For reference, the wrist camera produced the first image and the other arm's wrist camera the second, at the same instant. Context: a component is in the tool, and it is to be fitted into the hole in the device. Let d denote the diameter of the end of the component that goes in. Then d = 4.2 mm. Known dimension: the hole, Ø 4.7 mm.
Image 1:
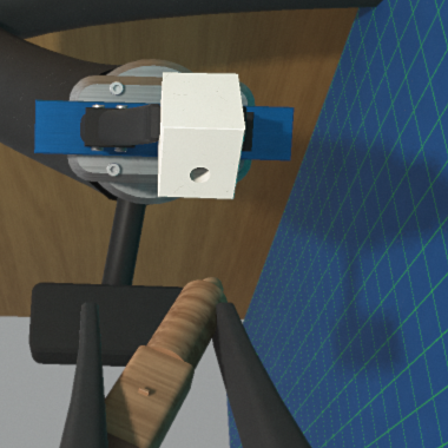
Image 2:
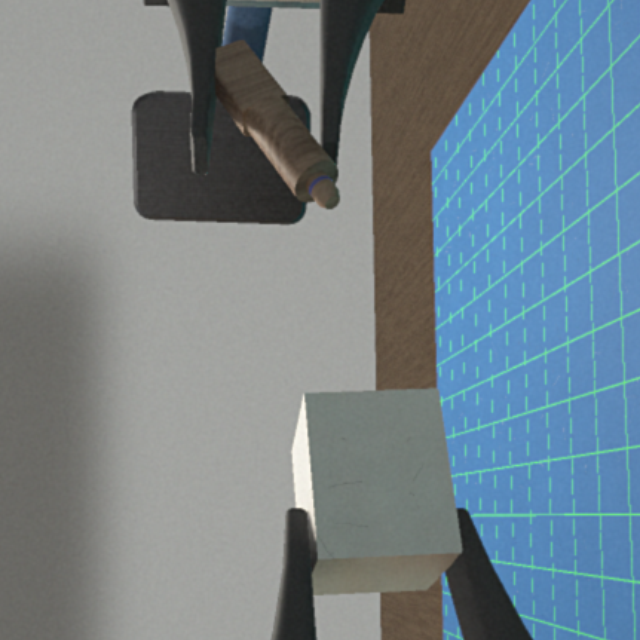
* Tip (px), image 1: (214, 283)
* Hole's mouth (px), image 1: (200, 175)
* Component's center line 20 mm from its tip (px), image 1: (175, 349)
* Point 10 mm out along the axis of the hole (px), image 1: (201, 203)
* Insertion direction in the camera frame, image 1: [0.09, -0.70, 0.71]
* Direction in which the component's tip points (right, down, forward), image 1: [0.46, -0.48, 0.74]
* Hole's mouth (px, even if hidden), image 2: (365, 412)
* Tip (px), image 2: (332, 202)
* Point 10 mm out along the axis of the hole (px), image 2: (358, 348)
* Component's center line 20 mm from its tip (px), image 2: (279, 132)
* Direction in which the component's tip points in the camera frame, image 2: [0.43, 0.75, -0.49]
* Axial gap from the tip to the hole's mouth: 42 mm
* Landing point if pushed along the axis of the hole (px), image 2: (357, 437)
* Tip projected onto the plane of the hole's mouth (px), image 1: (204, 142)
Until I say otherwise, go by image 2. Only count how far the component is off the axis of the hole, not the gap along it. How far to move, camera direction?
9 mm toward the camera.
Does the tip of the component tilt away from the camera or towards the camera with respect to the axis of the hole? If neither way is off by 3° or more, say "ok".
Towards
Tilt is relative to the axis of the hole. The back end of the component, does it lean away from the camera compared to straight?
Yes
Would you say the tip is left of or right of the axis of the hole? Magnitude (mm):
2 mm left
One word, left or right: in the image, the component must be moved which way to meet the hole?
right
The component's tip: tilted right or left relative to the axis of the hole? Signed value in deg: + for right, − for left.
24
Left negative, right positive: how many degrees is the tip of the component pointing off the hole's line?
24°
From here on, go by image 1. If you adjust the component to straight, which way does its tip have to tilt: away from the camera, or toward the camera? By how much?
Toward the camera, 15 degrees
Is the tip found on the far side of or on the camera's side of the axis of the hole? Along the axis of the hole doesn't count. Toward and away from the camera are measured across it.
Camera's side
